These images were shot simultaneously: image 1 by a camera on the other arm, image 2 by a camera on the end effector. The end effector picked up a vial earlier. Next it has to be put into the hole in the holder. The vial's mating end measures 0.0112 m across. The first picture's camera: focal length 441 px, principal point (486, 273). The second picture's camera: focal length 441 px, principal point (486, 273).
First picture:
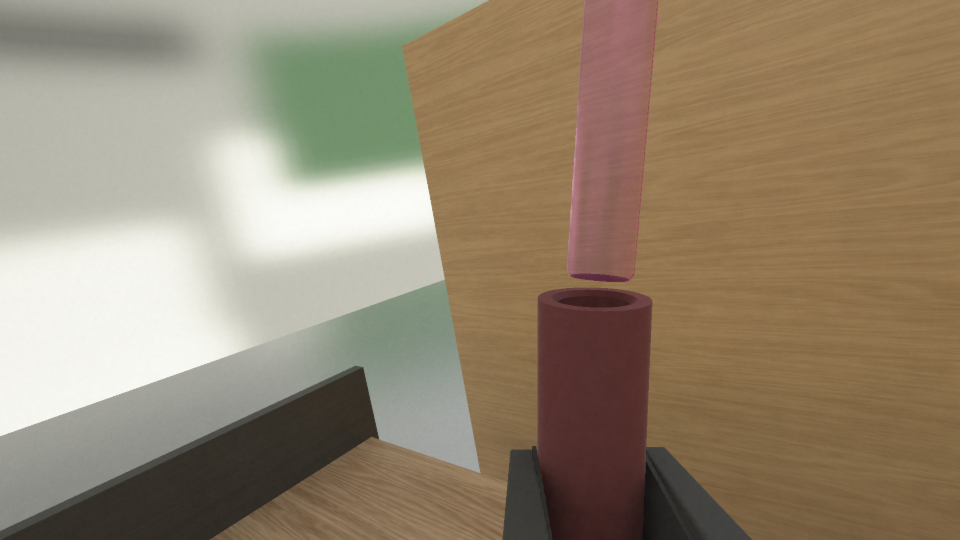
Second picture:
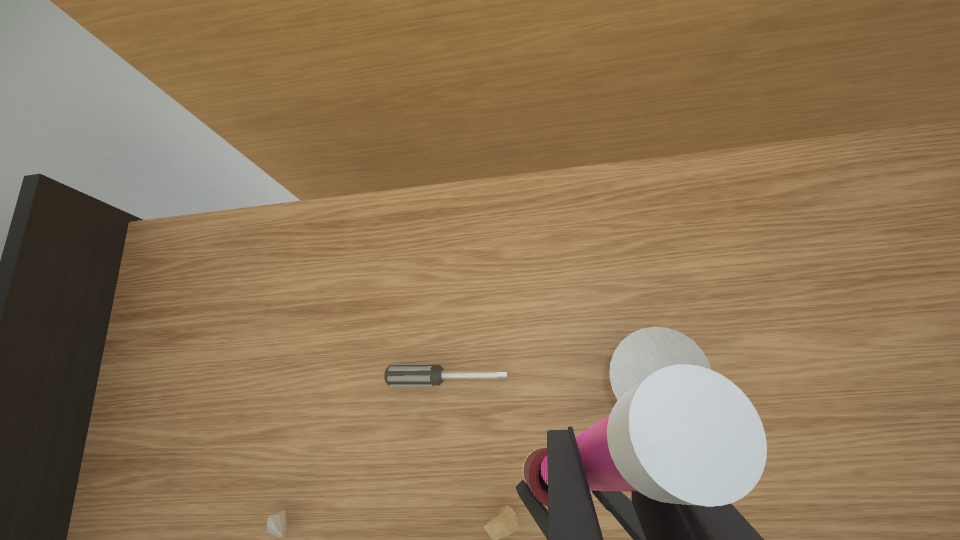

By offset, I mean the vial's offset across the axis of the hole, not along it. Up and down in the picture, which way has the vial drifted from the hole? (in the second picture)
Up

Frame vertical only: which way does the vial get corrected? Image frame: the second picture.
Toward the bottom

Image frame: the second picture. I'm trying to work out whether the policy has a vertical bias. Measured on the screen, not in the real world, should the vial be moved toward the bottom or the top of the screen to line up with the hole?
Bottom

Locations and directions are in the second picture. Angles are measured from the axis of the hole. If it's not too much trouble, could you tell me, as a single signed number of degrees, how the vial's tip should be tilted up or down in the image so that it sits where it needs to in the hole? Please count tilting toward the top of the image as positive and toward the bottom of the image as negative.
+4°

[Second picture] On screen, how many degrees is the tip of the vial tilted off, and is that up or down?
4°, down

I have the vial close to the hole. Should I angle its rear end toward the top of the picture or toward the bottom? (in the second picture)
Bottom
